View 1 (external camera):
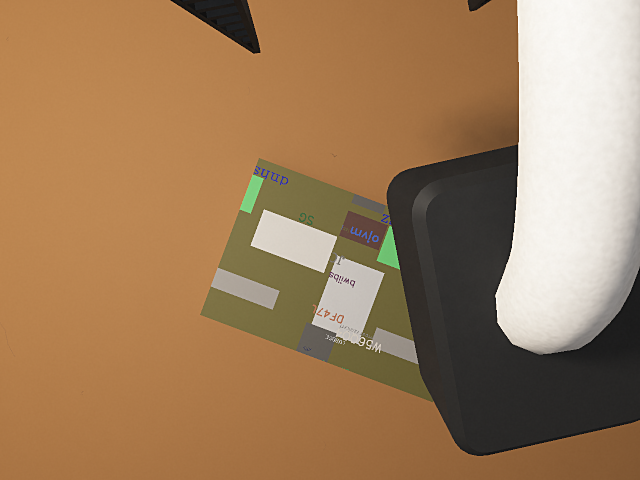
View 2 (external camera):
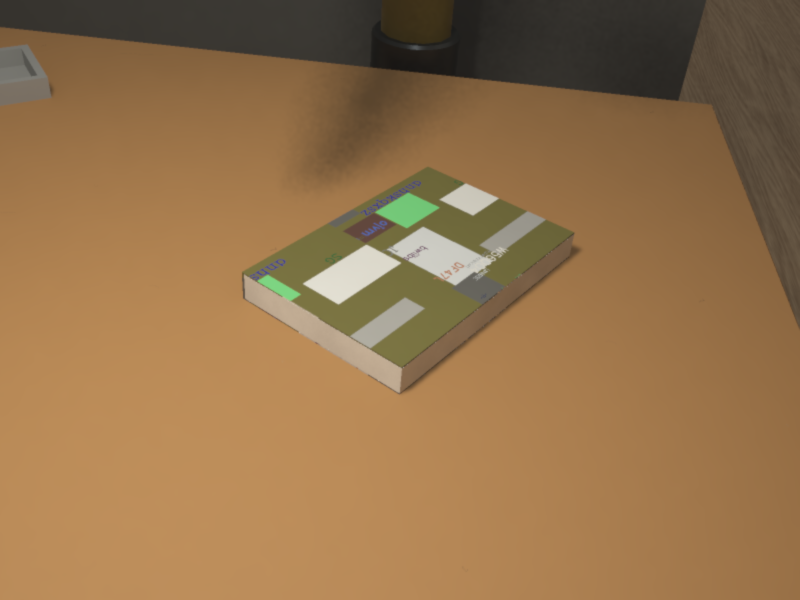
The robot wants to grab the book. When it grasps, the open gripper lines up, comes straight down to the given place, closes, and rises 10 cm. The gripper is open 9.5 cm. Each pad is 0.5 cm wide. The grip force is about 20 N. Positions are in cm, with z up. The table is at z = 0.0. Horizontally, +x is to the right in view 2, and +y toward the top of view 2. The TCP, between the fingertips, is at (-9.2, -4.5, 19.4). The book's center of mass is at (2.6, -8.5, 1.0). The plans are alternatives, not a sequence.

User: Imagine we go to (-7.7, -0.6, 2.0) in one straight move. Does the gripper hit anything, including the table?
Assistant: No.

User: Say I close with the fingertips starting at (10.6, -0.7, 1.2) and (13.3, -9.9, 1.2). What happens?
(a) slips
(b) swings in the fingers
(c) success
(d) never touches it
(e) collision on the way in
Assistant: a
